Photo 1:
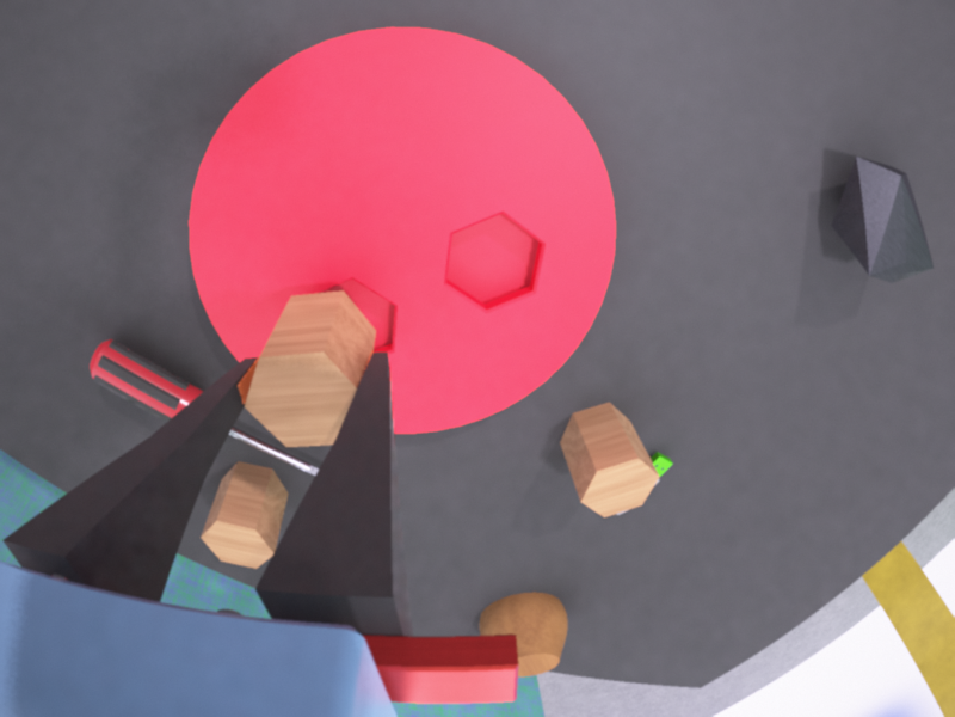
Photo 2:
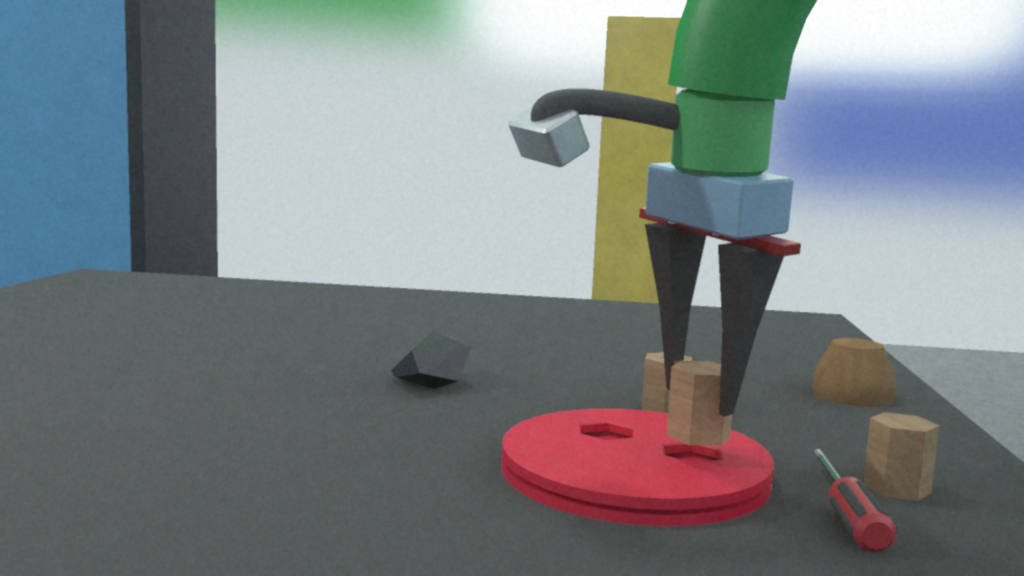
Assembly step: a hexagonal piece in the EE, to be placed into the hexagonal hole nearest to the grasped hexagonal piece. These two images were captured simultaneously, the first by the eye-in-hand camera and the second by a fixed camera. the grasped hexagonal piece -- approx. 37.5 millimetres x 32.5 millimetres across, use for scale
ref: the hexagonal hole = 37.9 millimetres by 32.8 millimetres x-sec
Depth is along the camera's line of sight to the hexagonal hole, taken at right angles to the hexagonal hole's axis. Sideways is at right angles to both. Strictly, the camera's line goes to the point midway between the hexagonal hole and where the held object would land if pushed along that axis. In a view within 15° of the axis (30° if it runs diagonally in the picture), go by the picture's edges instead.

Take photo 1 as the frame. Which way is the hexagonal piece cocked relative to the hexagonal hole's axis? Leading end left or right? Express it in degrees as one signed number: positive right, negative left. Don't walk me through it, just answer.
0

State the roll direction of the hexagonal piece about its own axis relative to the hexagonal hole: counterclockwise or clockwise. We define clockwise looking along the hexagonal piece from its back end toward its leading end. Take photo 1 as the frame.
clockwise

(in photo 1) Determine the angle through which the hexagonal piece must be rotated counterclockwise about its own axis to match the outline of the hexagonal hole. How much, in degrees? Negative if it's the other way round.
20

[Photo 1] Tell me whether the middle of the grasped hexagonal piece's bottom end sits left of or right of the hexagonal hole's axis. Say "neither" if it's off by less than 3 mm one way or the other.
left

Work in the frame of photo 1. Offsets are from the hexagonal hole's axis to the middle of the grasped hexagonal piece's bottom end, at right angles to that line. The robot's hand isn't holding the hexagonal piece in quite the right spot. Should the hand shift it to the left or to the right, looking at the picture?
It should shift it to the right.
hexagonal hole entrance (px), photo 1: (350, 326)
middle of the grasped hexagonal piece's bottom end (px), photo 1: (324, 334)
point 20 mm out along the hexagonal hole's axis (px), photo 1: (343, 352)
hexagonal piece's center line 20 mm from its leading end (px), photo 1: (315, 364)
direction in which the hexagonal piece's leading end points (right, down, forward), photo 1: [-0.10, -0.52, 0.85]
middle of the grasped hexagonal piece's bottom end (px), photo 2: (698, 436)
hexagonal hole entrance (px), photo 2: (692, 451)
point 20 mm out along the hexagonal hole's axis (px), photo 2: (694, 419)
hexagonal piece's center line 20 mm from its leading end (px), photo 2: (701, 403)
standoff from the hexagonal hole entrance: 12.2 mm
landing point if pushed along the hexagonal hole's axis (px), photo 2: (696, 456)
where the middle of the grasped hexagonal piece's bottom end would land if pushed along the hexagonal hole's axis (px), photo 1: (330, 319)
